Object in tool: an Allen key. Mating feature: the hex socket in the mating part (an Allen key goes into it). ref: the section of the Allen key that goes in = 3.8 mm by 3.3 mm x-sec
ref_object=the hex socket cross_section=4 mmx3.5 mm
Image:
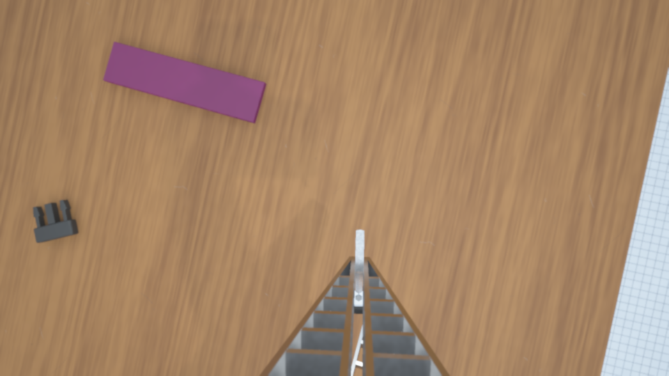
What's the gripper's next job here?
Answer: It's lined up and straight, so slide it straight in.
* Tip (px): (358, 290)
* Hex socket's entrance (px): (358, 297)
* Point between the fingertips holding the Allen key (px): (359, 274)
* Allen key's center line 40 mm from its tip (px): (359, 269)
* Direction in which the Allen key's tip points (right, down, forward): [0.05, 0.43, 0.90]
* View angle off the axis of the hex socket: 10°
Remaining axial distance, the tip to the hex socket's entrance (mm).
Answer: Hard to tell when looking along the axis: probably 15 to 38 mm. A look from the side would help.
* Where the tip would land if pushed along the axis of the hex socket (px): (358, 297)
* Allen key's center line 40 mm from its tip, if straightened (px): (359, 269)
